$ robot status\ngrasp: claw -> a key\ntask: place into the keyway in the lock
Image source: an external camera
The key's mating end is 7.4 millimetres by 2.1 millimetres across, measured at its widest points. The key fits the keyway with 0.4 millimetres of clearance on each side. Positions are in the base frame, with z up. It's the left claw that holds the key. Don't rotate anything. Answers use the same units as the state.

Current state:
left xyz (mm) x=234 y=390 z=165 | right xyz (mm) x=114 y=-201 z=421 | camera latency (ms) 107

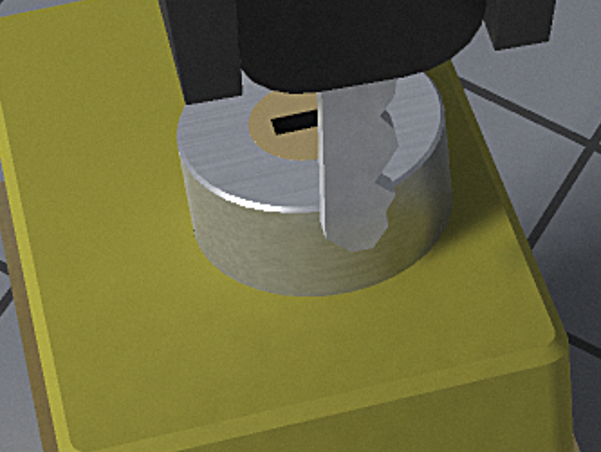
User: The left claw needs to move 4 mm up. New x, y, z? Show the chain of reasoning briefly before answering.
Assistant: Now at x=234 y=390 z=165
Move by x=0 y=0 z=4
x: 234 + 0 = 234
y: 390 + 0 = 390
z: 165 + 4 = 169
Answer: x=234 y=390 z=169
